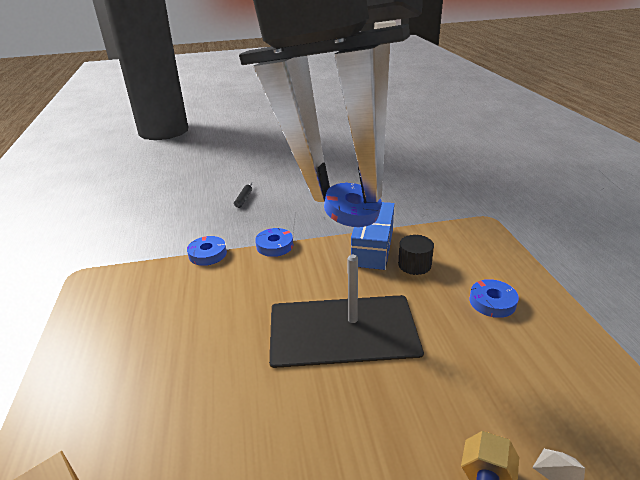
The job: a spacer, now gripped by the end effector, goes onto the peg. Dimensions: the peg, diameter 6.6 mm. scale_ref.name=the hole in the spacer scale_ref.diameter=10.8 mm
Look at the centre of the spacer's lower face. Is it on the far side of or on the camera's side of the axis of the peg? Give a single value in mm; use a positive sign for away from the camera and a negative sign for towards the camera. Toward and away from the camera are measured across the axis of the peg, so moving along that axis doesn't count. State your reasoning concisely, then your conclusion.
Lower end at (351, 210), peg at (352, 256)
Gap along the axis ≈ 34.5 mm
Pushed straight on, it lands at (351, 258)
Its miss has a component of 2.1 px towards the camera
Scale that way ≈ 0.94 px/mm
Offset = 2.1 / 0.94 = 2.2 mm
=> -2.2
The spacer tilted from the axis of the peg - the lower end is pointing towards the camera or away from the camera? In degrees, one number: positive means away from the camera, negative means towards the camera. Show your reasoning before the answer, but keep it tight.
Lower end at (351, 210)
10 mm back along its center line: (354, 196)
If it were straight, that would be at (351, 195)
The difference has a component of 0.7 px towards the camera
At about 0.84 px/mm, that's 0.7 / 0.84 = 0.8 mm
Its upper end leans asin(0.8 / 10) = 5° that way, so its lower end points away from the camera
=> 5
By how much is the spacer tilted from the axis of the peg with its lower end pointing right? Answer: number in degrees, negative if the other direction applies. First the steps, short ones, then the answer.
Lower end at (351, 210)
10 mm back along its center line: (354, 196)
If it were straight, that would be at (351, 195)
The difference has a component of 3.4 px right
At about 1.77 px/mm, that's 3.4 / 1.77 = 1.9 mm
Its upper end leans asin(1.9 / 10) = 11° that way, so its lower end points left
=> -11
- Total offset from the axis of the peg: 2.5 mm
